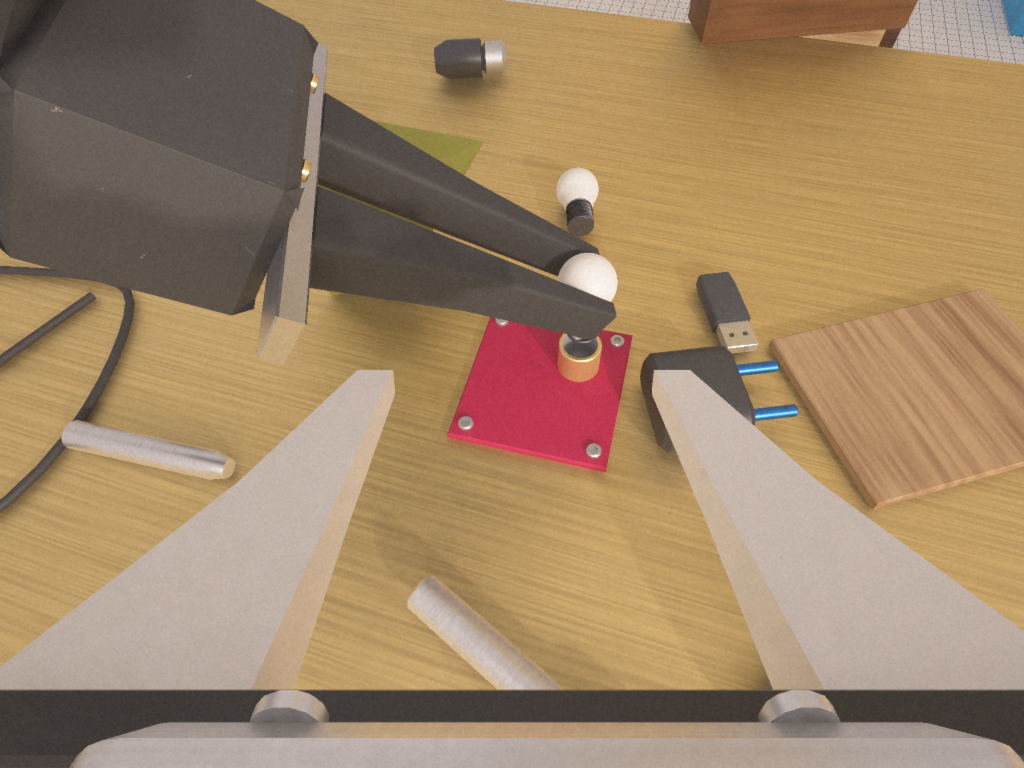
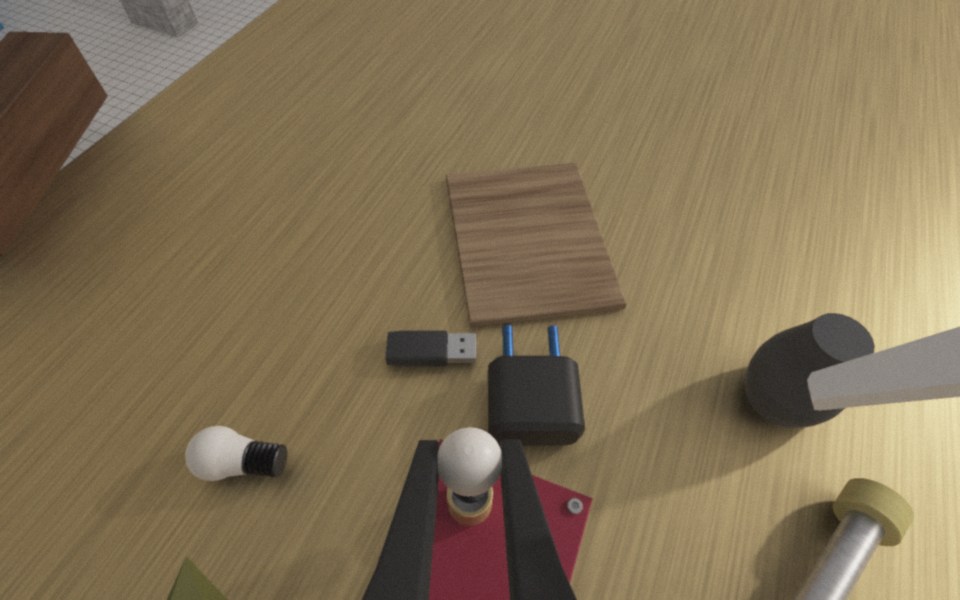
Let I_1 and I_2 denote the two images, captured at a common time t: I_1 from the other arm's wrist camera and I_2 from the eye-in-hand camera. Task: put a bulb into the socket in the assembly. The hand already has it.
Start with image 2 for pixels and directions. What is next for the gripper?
It's lined up and straight, so guide it straight in.
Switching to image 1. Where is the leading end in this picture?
(582, 331)
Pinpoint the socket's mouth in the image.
(580, 344)
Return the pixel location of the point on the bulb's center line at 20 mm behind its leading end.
(586, 292)
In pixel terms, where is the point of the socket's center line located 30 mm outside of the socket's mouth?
(586, 287)
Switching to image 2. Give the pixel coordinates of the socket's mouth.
(469, 492)
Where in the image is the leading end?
(469, 485)
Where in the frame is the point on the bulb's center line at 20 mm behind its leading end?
(469, 466)
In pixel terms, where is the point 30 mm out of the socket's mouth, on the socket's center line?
(469, 464)
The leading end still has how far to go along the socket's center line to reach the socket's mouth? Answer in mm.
7.4 mm
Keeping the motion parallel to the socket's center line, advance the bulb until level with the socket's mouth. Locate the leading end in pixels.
(469, 491)
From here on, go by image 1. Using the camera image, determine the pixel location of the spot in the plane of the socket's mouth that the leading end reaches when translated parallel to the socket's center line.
(581, 344)
